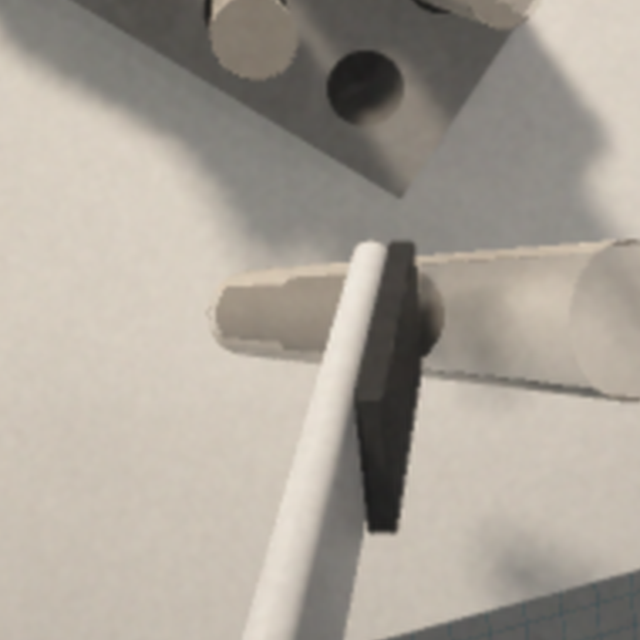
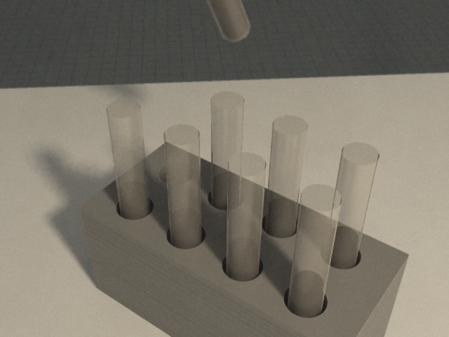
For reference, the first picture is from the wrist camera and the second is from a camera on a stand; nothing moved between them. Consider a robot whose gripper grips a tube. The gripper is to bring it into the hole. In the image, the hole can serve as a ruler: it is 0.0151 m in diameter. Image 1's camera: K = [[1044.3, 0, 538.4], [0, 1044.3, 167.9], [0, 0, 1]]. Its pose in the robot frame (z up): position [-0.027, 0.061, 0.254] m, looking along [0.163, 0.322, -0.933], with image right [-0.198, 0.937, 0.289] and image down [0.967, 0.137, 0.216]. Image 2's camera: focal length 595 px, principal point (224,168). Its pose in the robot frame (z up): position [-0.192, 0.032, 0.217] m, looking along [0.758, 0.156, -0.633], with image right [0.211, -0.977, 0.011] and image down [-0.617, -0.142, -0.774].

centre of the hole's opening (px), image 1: (365,88)
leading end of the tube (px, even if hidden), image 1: (247,312)
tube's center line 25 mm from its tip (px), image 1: (314,314)
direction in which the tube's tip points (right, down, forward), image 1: [-0.56, 0.11, 0.82]
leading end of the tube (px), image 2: (236,31)
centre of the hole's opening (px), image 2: (176,173)
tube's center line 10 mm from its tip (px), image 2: (229,13)
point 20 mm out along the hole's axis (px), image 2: (174,136)
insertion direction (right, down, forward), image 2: [-0.01, 0.77, 0.63]
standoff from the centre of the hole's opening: 55.8 mm
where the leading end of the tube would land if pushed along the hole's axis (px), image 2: (233,142)
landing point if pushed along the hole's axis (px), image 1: (239,212)
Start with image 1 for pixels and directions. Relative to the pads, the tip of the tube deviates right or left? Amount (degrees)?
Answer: left, 34 degrees
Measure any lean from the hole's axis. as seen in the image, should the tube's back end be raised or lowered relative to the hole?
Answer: it should be lowered.
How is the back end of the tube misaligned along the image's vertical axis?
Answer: Tilted up
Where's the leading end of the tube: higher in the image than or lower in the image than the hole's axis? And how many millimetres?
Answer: lower, 23.0 mm
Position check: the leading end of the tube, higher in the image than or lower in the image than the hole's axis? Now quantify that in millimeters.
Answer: lower, 23.0 mm
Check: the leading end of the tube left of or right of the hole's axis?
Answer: left
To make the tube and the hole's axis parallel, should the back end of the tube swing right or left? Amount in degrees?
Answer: left, 18 degrees
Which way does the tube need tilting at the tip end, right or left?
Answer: Right
